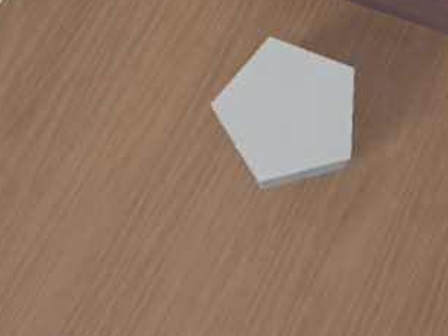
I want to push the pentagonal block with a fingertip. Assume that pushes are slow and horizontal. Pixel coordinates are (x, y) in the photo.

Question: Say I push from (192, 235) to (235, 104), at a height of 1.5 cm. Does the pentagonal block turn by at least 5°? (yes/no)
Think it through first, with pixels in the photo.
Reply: In the photo, it goes mostly up.
The center of mass is at (288, 117).
The push's line passes left of the center of mass.
Pushing up, left of the center of mass, turns it clockwise.
Answer: yes
